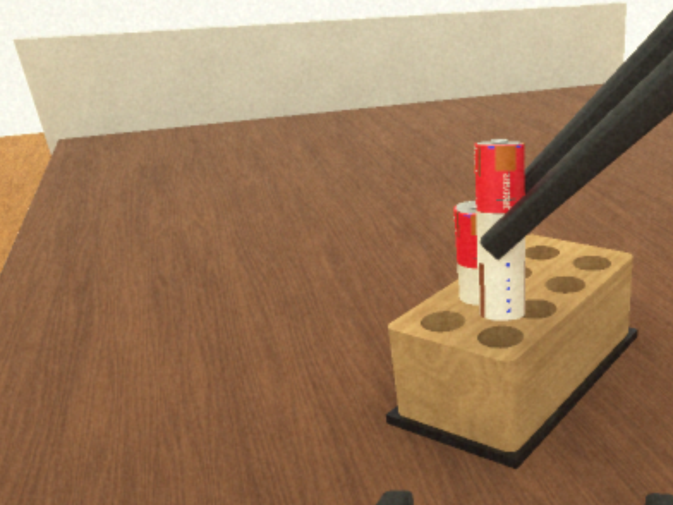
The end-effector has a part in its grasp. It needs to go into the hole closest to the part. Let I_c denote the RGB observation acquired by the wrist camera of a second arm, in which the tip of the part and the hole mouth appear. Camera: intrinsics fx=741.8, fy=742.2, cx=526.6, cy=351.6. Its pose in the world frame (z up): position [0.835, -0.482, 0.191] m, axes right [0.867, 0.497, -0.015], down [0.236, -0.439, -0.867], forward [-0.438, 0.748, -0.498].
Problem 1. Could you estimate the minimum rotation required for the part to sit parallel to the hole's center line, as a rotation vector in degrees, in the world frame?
[9, 4, 0]
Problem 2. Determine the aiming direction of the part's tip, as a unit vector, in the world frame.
[0.08, -0.16, -0.98]
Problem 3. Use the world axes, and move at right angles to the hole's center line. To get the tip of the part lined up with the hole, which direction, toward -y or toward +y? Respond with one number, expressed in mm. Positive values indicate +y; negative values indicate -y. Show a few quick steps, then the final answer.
Move to the right ≈ -1.0 mm, along [0.84, 0.54, 0.00]
Move away from the viewer ≈ 1.9 mm, along [-0.54, 0.84, 0.00]
y: -1.0 × 0.54 + 1.9 × 0.84 = 1.1 mm
=> 1.1
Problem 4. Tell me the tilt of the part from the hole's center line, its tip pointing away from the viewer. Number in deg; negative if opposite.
-10
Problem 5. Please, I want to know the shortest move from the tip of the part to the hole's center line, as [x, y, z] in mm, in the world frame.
[-1.8, 1.0, 0.0]
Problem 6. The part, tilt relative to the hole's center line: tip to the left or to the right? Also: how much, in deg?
1° left
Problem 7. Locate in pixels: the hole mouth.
(500,336)
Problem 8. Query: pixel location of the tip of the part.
(502,314)
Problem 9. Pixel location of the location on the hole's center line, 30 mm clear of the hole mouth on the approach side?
(498,267)
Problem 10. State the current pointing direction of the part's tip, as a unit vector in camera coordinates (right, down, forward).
[0.00, 0.94, 0.34]
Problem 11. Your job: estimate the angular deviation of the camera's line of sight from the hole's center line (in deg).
61
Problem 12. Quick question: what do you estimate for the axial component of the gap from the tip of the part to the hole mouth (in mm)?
11.0
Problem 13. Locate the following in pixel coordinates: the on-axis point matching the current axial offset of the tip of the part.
(499,312)
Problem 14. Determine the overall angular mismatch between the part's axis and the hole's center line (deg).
10
